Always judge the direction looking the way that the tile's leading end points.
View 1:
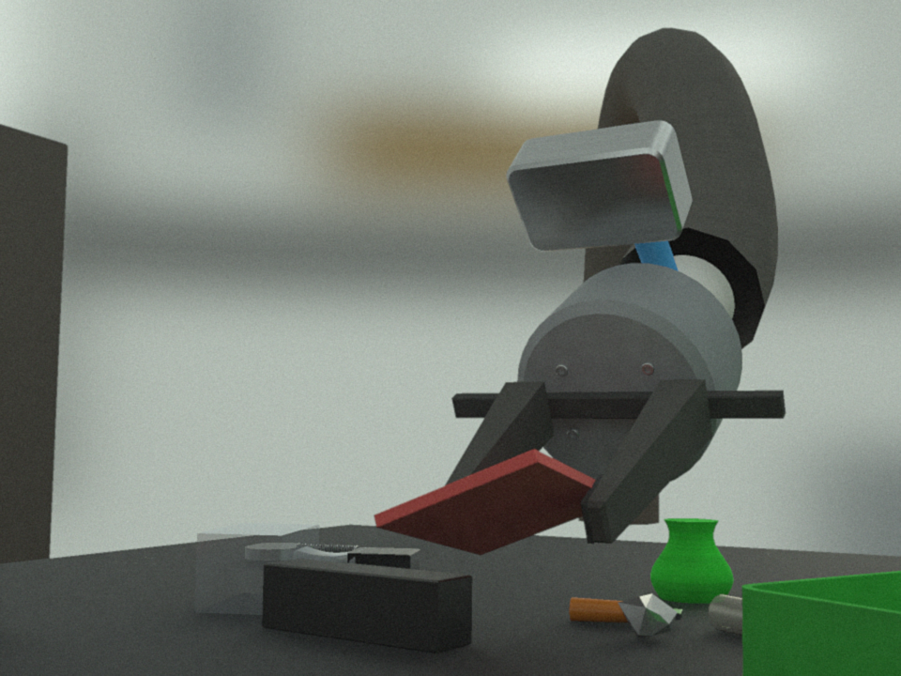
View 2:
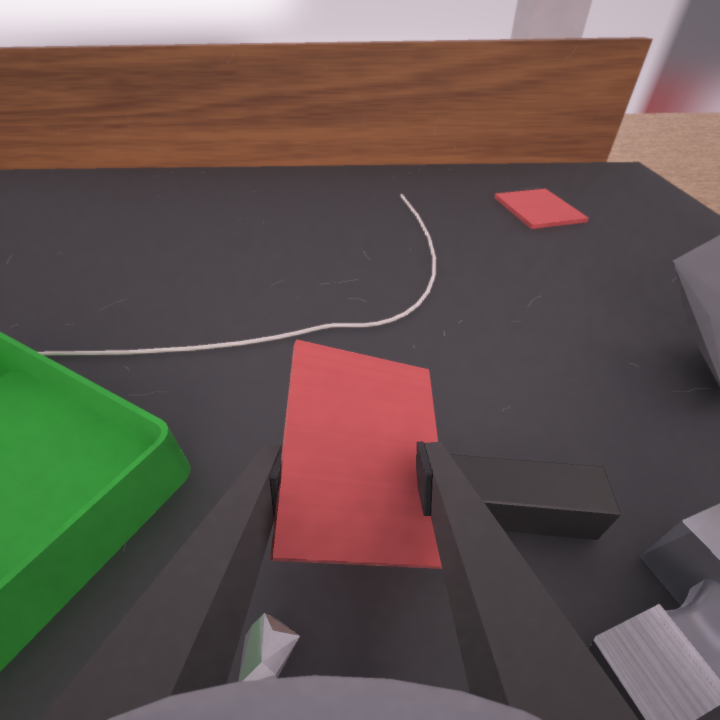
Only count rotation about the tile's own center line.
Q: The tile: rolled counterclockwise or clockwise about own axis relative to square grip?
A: clockwise
